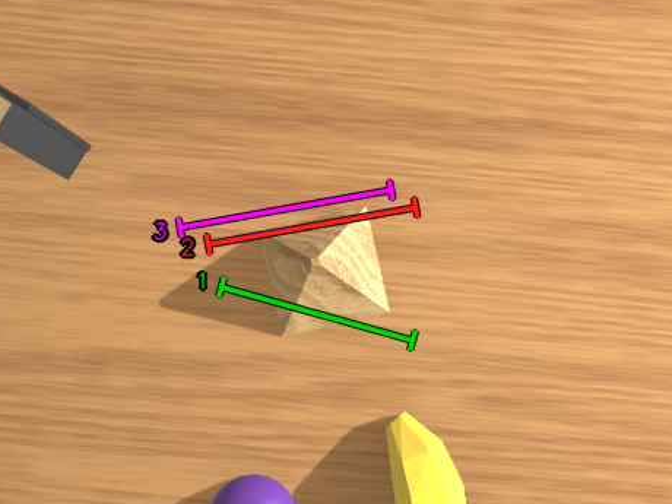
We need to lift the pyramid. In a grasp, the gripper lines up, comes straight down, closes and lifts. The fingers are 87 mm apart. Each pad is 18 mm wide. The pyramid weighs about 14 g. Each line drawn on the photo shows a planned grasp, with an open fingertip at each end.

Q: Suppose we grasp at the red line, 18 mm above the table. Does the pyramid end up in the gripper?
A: No
